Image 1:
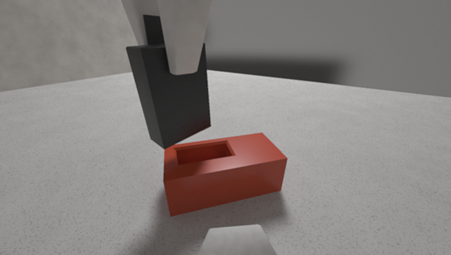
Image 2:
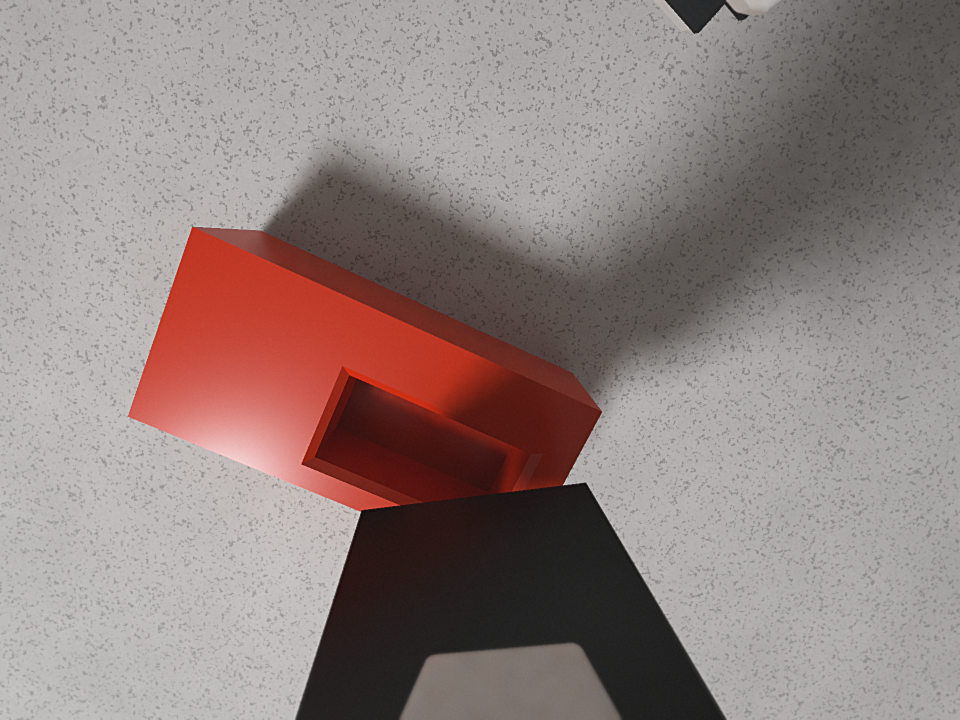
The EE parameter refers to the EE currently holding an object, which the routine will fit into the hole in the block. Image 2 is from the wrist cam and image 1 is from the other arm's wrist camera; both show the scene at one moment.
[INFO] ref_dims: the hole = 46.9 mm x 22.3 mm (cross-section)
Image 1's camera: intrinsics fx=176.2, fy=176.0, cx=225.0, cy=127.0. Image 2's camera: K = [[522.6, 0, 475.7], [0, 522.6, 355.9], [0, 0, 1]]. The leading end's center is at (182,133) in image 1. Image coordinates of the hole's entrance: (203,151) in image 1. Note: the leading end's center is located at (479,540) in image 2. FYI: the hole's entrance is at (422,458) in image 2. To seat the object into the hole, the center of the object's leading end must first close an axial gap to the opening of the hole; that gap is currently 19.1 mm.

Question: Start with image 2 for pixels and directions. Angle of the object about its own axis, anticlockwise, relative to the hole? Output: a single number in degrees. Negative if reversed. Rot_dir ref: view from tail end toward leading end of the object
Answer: 30.8

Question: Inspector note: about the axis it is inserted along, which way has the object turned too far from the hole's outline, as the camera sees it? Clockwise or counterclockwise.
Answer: counterclockwise

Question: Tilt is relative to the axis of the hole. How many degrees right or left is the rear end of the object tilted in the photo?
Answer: 2.7° right.

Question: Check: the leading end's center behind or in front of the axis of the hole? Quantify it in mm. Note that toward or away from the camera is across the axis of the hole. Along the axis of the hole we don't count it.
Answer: 8 mm behind
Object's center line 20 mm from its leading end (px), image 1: (178,110)
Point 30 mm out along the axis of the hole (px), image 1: (201,120)
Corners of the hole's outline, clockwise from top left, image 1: (175,148), (225,141), (233,154), (176,163)
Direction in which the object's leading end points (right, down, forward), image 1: [0.02, 0.88, 0.48]
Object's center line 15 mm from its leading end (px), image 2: (485,586)
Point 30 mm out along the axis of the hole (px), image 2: (407,526)
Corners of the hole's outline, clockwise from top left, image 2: (347,377), (532,457), (491,535), (312,460)
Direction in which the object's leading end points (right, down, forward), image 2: [-0.06, -0.21, 0.98]
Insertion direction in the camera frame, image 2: [-0.01, -0.21, 0.98]
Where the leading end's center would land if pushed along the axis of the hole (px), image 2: (478,495)
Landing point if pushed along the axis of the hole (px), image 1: (184,152)
